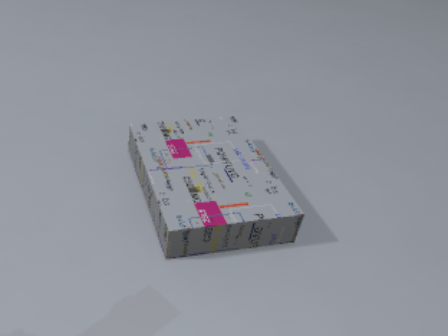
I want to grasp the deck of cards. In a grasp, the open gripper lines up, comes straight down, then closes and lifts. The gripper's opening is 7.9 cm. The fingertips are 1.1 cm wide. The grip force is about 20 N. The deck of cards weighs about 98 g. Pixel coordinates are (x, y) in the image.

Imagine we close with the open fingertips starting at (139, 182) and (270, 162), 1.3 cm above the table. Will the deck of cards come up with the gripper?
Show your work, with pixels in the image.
Way in: clear.
The fingers overlap it by 0.6 cm from their tips.
Width at the pads: 6.7 cm
Once gripped, the pads press on it about 5° from head-on.
Weight: about 98 g
Center of mass: (204, 178), 0.2 cm horizontally from the middle of where it's gripped
The pads can hold that.
Answer: Yes
